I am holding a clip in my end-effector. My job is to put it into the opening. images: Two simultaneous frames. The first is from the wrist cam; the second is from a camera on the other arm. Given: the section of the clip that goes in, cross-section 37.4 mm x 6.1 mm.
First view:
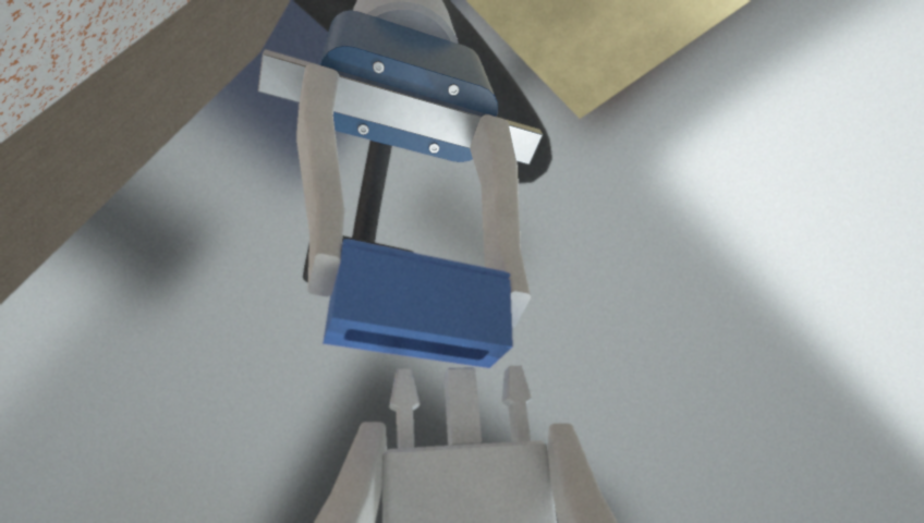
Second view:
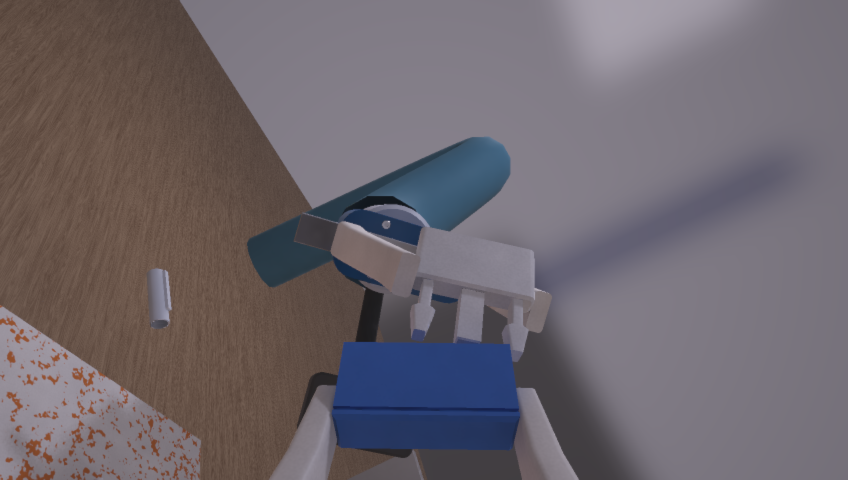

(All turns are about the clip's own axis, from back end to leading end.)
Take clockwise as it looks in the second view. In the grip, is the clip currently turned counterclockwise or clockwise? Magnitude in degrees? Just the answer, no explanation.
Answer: Counterclockwise, 11 deg
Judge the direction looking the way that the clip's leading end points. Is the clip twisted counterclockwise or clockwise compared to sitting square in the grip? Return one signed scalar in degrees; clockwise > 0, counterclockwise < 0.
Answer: +11
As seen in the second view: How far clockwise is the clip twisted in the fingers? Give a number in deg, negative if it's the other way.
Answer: -11
